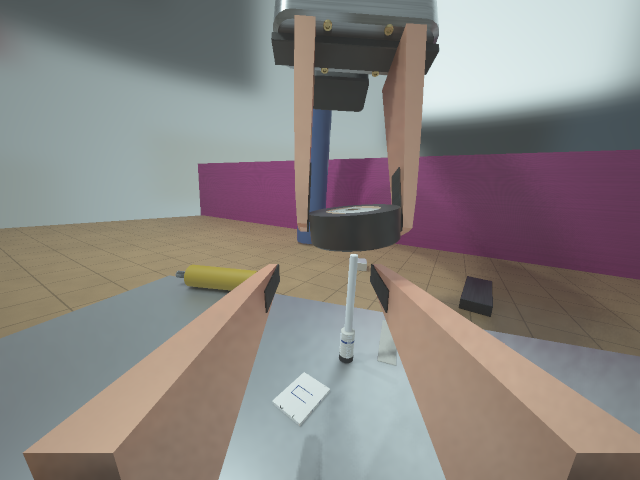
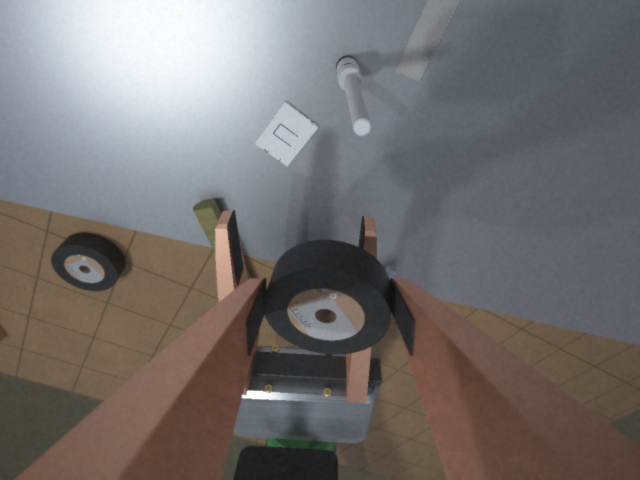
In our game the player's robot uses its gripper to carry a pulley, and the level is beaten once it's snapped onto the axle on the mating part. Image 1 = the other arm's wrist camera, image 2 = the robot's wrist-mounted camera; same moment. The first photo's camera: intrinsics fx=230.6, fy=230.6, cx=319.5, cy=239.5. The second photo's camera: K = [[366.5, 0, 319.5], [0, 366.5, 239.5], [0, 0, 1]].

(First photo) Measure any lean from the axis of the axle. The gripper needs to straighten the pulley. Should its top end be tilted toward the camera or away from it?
away
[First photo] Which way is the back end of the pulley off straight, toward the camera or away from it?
Toward the camera, by 2.7°.
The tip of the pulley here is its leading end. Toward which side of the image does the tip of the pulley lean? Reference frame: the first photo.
Right
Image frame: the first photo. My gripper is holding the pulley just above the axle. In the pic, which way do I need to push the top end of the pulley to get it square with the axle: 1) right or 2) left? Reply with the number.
1
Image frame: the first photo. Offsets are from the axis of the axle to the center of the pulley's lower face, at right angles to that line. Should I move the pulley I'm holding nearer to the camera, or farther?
I should move it farther.
